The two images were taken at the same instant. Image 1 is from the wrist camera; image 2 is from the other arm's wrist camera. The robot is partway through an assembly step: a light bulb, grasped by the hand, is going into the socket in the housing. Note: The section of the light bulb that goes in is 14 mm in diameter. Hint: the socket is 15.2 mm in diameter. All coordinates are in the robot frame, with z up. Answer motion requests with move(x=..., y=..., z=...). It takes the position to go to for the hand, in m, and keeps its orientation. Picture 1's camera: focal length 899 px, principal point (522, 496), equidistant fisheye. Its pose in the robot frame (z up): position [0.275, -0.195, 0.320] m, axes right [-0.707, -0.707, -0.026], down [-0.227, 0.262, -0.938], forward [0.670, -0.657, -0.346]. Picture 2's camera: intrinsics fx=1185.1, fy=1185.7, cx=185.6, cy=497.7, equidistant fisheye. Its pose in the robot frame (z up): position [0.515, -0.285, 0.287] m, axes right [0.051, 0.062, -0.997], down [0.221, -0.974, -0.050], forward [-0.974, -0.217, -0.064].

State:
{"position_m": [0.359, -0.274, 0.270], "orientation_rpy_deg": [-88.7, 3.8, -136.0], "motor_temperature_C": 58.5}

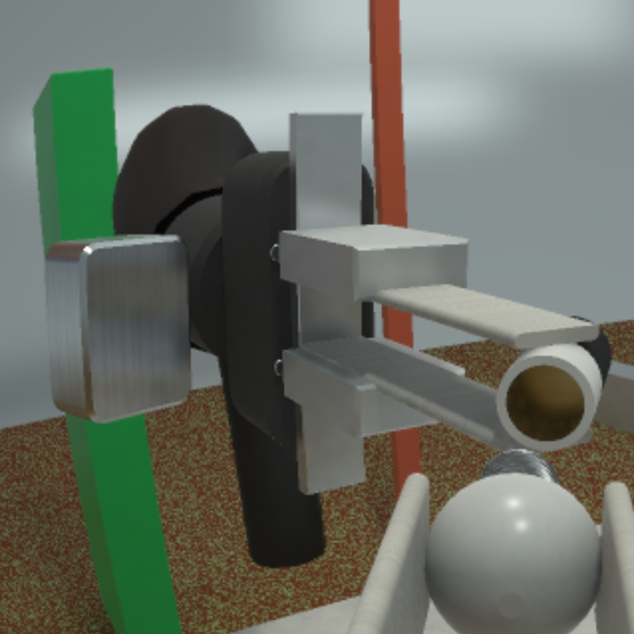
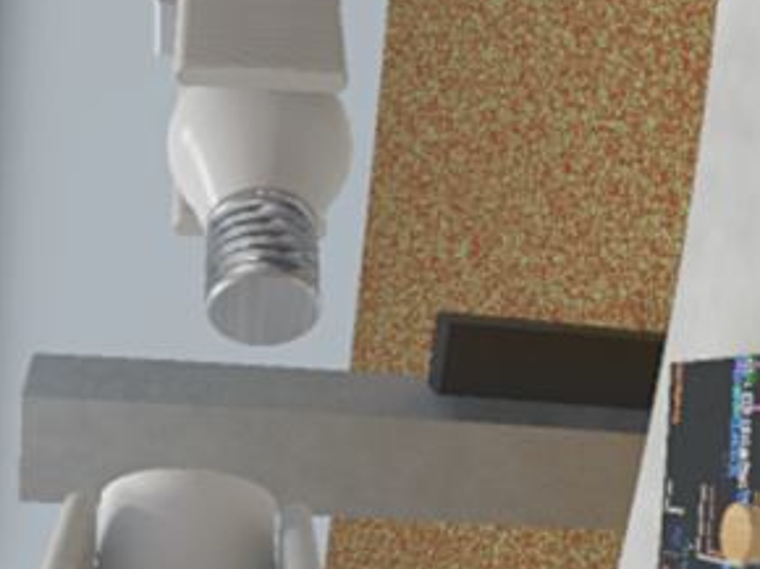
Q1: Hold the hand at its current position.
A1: move(x=0.359, y=-0.274, z=0.270)

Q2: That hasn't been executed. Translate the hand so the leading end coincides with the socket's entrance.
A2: move(x=0.372, y=-0.294, z=0.278)

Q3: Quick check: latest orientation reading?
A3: [-88.7, 3.8, -136.0]
